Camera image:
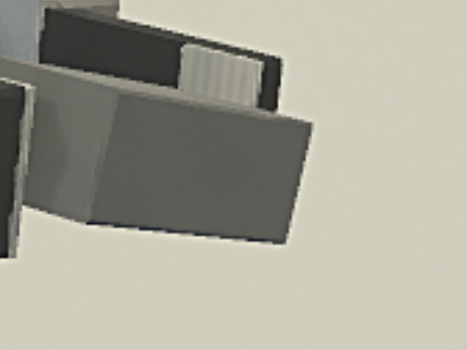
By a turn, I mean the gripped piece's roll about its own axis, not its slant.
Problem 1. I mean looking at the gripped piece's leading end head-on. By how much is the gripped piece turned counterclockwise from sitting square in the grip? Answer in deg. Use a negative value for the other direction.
-10.4
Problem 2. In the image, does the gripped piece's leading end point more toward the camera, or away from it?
Toward
